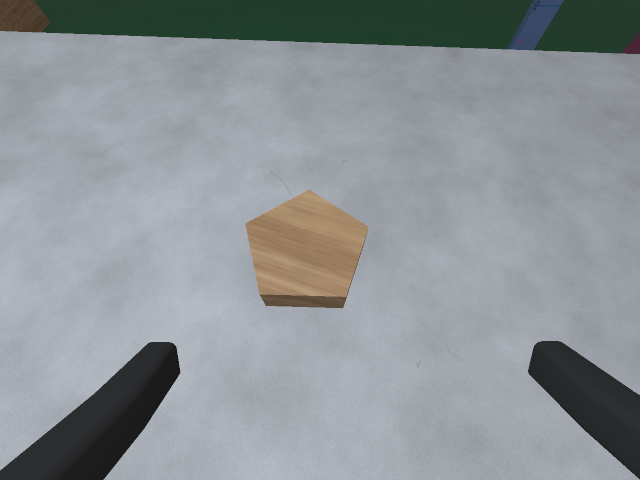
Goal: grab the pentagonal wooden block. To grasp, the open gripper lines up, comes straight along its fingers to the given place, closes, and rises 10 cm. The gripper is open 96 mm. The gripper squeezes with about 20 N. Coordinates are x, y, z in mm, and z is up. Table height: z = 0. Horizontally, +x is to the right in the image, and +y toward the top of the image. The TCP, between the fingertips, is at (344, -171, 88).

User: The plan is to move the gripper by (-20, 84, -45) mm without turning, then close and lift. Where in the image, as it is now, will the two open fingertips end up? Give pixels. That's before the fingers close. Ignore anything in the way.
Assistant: (212, 204) and (388, 204)

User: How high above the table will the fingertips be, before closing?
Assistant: 43 mm

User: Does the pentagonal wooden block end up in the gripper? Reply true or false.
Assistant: false

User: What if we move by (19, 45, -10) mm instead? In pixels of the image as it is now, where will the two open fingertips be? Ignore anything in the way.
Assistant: (268, 235) and (521, 235)

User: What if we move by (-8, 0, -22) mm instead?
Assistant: (182, 367) and (467, 367)
